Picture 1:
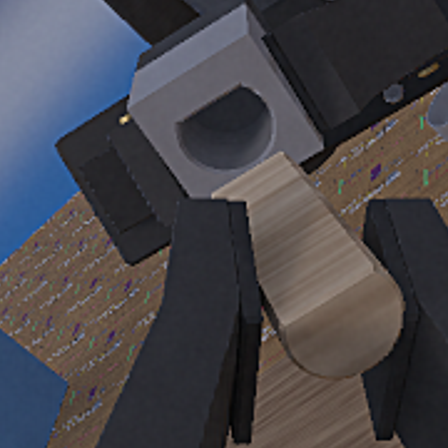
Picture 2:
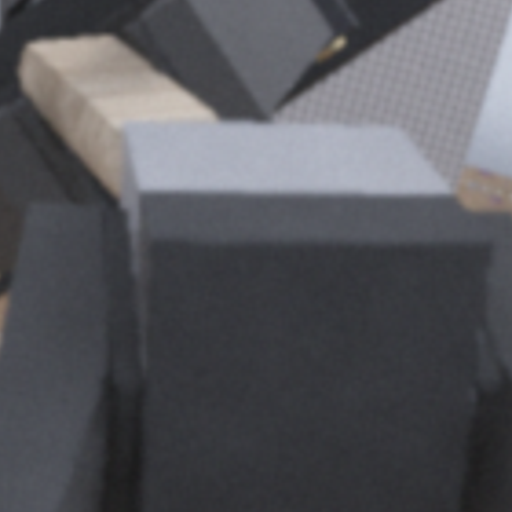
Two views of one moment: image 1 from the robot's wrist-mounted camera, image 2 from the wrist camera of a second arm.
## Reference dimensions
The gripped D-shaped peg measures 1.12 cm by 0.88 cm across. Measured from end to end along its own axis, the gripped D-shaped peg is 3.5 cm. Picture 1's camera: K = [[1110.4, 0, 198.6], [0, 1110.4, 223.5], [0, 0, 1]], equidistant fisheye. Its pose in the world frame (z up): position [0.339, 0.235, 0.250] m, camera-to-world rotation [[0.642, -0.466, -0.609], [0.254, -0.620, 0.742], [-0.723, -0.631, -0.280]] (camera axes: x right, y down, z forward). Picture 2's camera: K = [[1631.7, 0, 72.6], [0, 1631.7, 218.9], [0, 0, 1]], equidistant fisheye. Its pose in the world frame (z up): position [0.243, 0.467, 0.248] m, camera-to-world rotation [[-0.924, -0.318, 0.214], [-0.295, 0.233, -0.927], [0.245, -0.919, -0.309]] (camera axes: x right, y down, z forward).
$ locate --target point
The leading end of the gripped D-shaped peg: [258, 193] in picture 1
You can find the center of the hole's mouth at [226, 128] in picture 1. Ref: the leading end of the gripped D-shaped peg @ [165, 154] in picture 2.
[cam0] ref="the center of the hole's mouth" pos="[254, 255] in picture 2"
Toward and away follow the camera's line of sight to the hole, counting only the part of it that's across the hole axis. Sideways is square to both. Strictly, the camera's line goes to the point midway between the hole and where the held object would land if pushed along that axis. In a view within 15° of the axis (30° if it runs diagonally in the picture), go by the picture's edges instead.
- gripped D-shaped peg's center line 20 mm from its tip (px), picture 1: [301, 258]
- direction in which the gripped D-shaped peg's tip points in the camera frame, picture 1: [-0.16, -0.34, 0.93]
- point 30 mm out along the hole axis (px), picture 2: [208, 141]
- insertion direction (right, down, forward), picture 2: [0.03, 0.32, -0.95]
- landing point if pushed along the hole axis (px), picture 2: [196, 257]
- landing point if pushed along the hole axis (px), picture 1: [252, 113]

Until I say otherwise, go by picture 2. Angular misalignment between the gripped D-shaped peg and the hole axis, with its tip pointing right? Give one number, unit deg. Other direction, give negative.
11

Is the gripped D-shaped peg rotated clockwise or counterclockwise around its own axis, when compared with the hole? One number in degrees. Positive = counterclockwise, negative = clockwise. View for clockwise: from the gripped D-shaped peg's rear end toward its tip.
-4

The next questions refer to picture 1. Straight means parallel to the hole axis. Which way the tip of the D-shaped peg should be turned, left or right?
It should be turned to the right.

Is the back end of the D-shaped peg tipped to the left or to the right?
right
